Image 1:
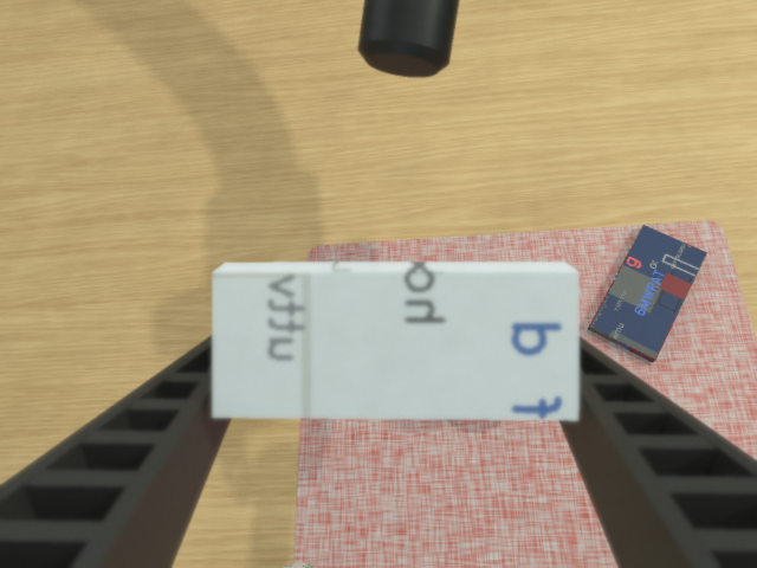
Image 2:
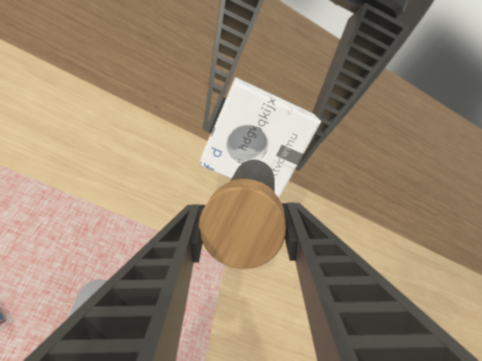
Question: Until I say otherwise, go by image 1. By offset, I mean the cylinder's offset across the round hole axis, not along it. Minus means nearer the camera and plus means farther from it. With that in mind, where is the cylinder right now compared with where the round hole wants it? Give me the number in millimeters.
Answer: +2.2 mm
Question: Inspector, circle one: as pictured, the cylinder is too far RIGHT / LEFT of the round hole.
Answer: Left
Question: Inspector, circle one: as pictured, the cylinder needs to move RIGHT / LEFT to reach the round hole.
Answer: Right
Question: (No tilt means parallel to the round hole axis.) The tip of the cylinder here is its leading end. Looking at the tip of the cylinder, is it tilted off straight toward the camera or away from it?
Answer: Away
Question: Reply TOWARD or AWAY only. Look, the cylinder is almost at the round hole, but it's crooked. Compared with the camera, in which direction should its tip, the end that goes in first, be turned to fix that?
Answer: TOWARD
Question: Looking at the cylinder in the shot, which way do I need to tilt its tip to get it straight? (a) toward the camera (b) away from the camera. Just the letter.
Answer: a
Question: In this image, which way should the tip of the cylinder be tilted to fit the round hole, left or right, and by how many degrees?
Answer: Right, 9 degrees
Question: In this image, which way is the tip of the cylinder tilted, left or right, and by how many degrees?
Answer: Left, 9 degrees
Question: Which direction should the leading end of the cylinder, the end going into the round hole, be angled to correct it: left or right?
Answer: right
